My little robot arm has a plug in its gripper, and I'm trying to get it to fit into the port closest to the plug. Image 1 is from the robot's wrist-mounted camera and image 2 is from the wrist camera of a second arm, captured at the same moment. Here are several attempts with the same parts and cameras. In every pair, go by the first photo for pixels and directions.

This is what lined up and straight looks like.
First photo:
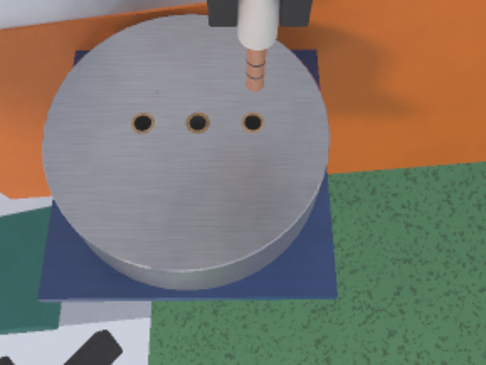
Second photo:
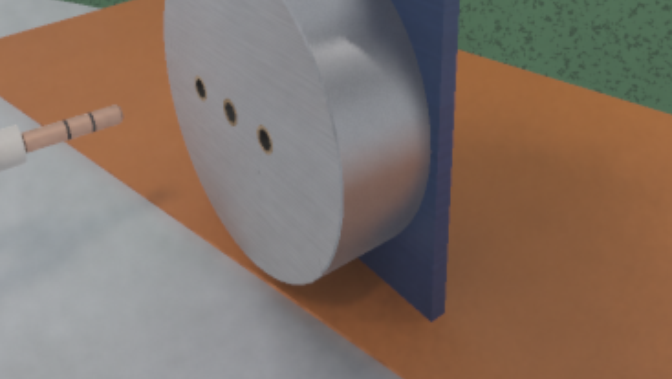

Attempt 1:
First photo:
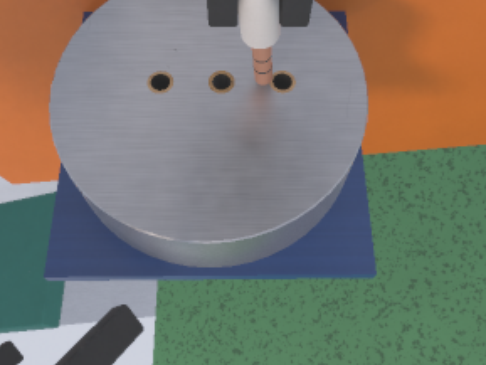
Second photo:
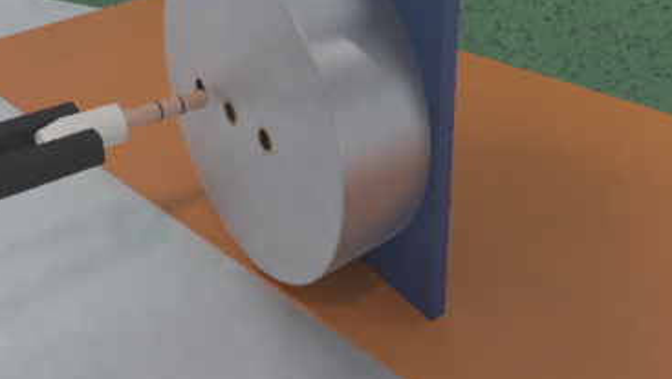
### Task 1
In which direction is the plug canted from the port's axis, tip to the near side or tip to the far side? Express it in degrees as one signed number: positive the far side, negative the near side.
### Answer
+5
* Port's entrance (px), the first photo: [282, 81]
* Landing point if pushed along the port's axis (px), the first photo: [263, 81]

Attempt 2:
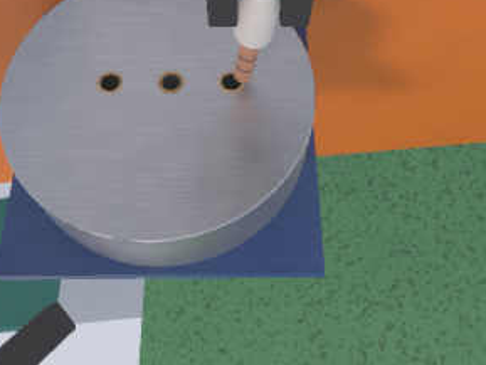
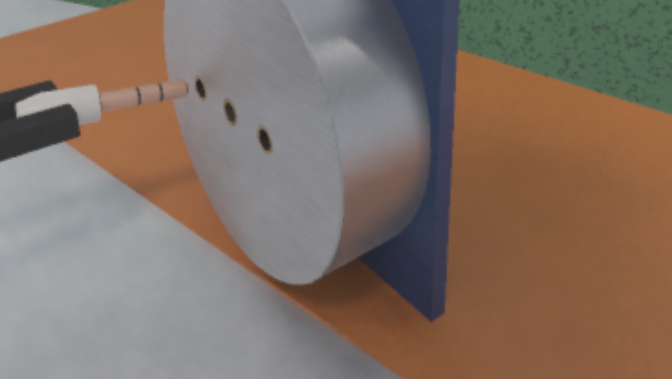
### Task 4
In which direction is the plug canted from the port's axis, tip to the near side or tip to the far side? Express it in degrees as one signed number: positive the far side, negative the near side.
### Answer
+5
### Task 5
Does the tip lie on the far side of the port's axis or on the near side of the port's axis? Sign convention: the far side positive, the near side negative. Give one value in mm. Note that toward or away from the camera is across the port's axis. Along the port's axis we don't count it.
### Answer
0
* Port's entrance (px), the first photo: [231, 82]
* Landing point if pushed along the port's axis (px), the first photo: [242, 81]

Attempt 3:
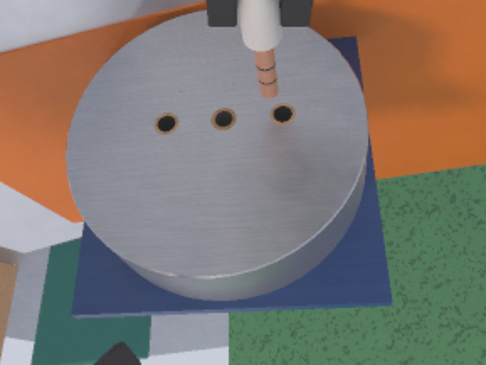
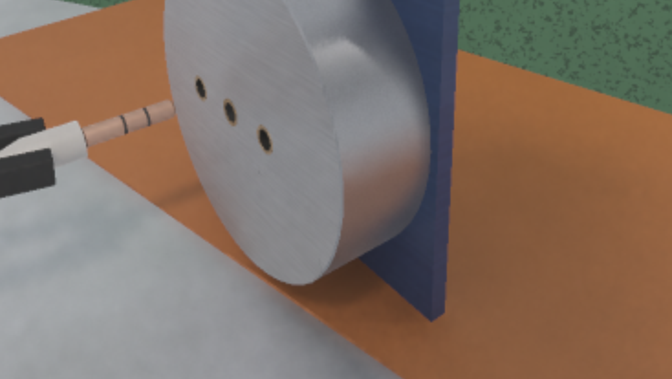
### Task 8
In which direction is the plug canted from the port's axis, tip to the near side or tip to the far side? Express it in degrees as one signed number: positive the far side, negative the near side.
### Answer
-2
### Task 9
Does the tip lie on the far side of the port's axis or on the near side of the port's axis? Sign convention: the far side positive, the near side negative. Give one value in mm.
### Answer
+2
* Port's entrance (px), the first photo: [282, 114]
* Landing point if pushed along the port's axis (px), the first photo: [272, 110]

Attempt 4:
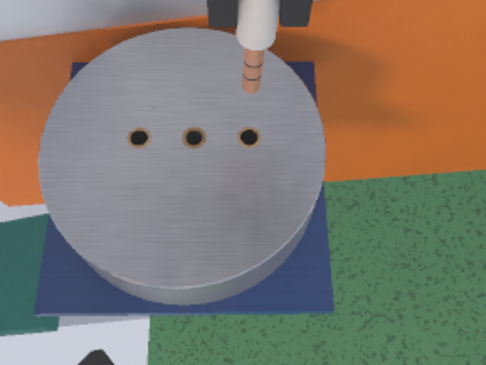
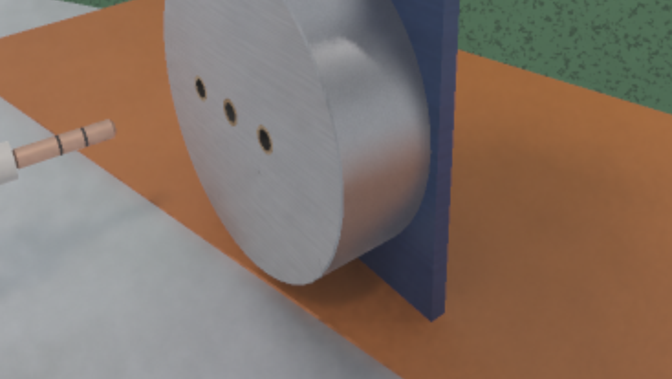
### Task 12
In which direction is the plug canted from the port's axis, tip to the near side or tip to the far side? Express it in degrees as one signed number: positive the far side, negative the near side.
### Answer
-1
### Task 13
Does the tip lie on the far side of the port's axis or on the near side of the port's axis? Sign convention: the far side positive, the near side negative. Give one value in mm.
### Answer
+4
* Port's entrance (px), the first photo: [249, 137]
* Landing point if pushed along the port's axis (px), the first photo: [249, 127]

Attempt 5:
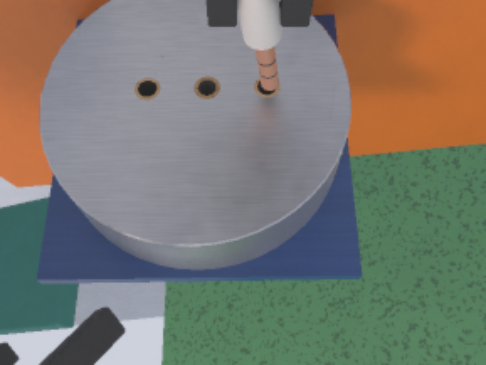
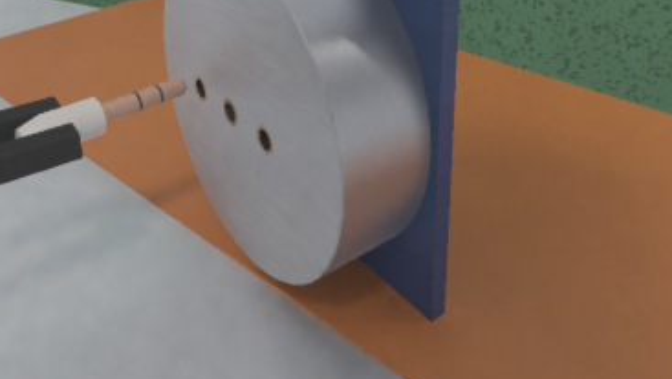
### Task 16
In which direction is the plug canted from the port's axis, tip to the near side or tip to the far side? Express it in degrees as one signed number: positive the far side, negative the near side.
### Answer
+1
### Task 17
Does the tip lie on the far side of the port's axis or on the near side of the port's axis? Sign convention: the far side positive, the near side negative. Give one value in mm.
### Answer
-3
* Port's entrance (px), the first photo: [267, 86]
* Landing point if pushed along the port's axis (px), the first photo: [270, 92]
